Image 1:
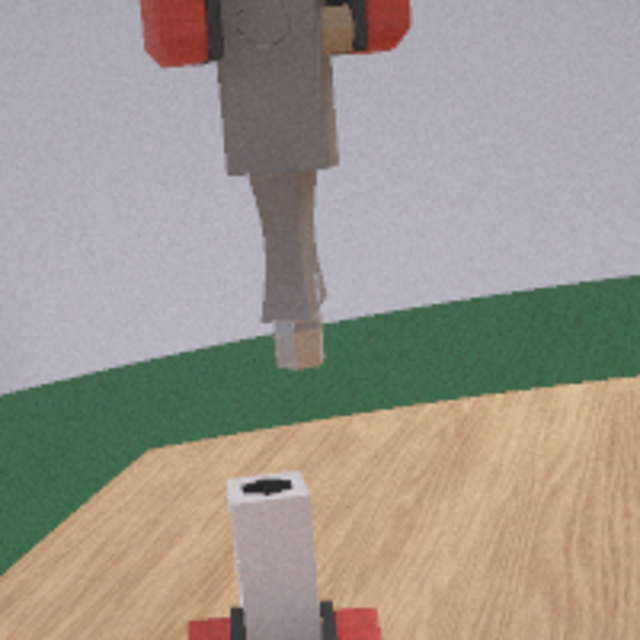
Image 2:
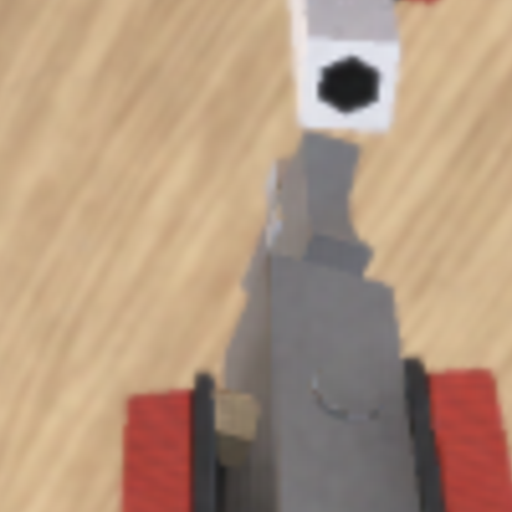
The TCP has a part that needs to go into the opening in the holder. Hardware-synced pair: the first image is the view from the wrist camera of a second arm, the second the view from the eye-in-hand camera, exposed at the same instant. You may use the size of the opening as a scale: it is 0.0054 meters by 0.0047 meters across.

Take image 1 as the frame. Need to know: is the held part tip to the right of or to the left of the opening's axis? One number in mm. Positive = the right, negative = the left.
4

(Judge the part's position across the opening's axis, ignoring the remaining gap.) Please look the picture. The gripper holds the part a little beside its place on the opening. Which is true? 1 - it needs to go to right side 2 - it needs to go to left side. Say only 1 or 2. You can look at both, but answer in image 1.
2

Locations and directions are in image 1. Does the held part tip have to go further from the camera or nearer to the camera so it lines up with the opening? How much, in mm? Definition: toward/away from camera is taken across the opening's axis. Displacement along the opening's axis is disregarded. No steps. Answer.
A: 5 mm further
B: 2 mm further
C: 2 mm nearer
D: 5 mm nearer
C

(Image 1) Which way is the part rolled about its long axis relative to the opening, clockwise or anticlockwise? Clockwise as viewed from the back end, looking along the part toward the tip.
Clockwise

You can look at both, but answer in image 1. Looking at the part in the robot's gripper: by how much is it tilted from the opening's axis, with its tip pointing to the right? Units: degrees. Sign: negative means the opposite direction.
0
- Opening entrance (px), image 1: (266, 486)
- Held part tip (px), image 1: (300, 364)
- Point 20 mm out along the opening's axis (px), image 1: (247, 281)
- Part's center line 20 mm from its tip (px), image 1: (283, 155)
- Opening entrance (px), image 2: (349, 85)
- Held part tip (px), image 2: (296, 178)
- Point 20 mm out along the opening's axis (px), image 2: (365, 222)
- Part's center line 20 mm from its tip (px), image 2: (307, 337)
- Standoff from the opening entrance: 11 mm
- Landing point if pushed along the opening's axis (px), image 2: (291, 104)
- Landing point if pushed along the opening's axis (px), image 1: (309, 475)

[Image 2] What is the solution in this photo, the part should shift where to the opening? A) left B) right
B
